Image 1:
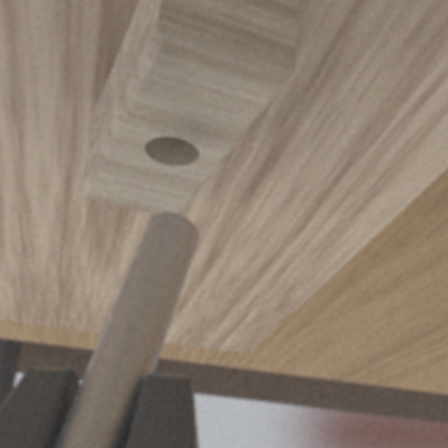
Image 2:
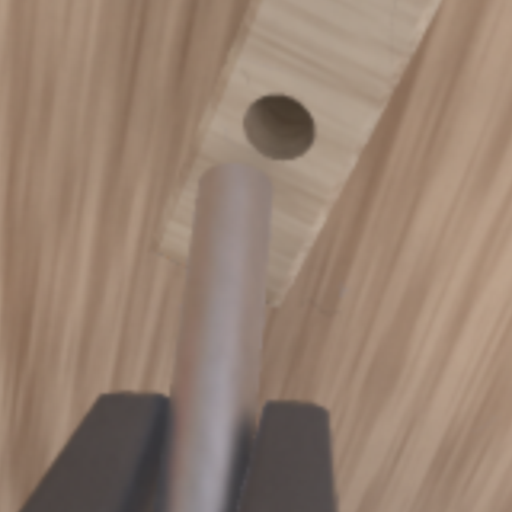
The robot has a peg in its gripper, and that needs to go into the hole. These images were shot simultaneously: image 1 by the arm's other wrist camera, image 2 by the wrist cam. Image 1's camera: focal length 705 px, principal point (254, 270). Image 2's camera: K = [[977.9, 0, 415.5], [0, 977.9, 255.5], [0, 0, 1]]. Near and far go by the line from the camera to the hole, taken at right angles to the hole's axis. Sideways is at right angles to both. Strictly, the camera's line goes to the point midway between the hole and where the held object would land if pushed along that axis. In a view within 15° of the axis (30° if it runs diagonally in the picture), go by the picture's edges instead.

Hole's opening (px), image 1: (172, 151)
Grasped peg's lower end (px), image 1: (173, 231)
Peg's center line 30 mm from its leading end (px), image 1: (118, 377)
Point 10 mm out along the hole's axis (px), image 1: (165, 201)
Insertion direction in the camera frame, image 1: [0.07, -0.92, 0.37]
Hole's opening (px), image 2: (279, 128)
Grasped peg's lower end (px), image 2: (235, 188)
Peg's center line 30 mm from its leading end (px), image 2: (212, 406)
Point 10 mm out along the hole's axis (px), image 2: (264, 161)
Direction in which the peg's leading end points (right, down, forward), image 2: [-0.03, -0.79, 0.61]
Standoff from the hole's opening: 16 mm
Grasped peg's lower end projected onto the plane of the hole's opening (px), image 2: (263, 131)
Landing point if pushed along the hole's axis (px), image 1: (183, 150)
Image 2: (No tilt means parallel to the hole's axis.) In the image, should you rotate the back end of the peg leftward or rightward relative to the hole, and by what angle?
Leftward, 14°
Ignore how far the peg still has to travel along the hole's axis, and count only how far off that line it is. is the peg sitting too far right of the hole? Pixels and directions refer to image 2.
no
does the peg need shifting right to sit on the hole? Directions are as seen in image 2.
yes
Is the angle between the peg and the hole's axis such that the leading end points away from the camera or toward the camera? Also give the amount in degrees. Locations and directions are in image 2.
Toward, 15 degrees
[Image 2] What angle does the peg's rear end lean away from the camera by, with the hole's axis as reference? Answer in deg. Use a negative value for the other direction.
15
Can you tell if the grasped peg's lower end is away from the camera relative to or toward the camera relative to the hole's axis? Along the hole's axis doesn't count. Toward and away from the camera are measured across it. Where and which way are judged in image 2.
Away
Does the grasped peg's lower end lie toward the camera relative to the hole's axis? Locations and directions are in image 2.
No
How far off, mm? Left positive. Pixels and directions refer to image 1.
-2 mm
